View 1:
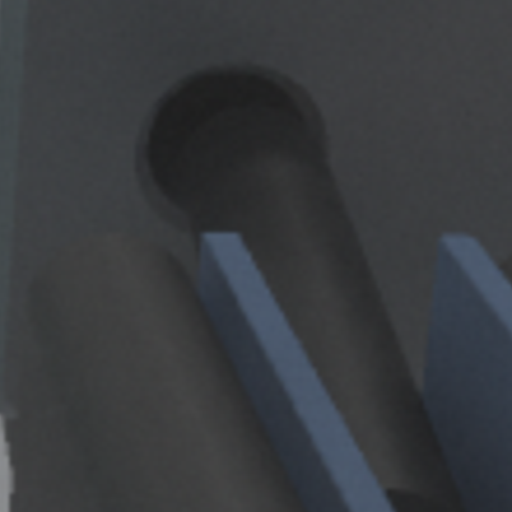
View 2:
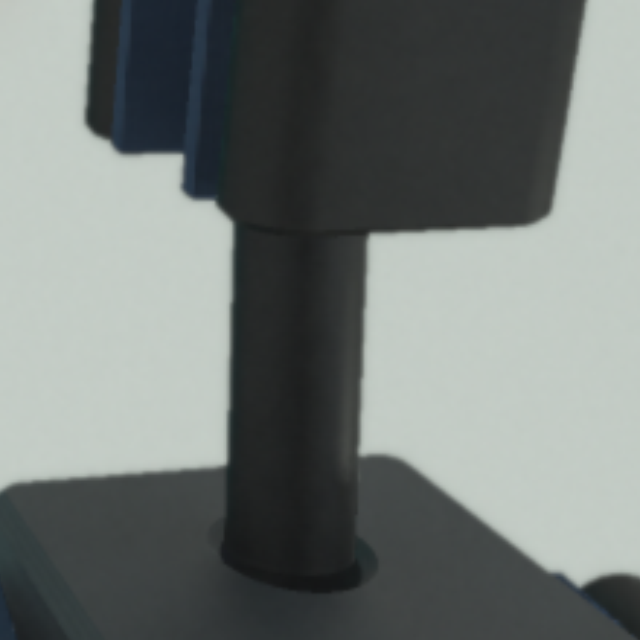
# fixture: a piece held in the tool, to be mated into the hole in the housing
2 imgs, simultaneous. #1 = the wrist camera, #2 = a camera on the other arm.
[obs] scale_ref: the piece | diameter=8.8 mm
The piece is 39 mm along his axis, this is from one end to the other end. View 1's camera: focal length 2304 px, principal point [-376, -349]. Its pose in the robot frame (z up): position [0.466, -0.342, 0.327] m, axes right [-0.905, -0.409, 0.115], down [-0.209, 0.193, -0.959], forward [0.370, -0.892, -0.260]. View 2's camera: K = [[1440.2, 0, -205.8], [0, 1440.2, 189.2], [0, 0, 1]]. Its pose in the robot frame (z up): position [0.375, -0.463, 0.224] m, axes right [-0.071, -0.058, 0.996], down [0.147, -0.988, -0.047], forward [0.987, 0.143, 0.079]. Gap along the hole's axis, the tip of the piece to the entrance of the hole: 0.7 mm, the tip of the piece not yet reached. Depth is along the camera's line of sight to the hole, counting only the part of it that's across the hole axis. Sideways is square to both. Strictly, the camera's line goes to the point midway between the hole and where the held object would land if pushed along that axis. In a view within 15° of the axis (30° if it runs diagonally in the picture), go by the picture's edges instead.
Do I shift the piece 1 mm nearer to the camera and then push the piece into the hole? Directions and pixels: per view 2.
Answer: No. That move goes the wrong way. Swing the piece's rear end 4 degrees to the right and 6 degrees nearer to the camera, pivoting on its tip. Shift the piece 1 mm further from the camera. Then push it straight in.

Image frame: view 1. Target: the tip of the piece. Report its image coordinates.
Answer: [252, 173]

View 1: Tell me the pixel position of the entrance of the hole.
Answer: [231, 153]

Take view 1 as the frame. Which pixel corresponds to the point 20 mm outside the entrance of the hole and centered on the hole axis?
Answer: [333, 322]

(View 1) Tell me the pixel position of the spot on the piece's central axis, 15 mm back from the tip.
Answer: [293, 299]

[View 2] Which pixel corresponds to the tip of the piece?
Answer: [288, 549]

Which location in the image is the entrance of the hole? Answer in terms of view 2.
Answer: [291, 548]

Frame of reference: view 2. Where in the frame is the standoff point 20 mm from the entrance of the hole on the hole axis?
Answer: [323, 285]

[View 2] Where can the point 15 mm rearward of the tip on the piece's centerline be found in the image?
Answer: [295, 343]

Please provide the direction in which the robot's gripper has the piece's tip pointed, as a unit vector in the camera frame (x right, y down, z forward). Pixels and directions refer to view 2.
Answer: [0.02, 0.99, 0.16]

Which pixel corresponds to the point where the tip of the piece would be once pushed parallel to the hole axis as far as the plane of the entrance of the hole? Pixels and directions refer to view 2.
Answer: [287, 558]

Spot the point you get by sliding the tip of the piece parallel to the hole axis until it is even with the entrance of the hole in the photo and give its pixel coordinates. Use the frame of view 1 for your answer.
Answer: [249, 167]
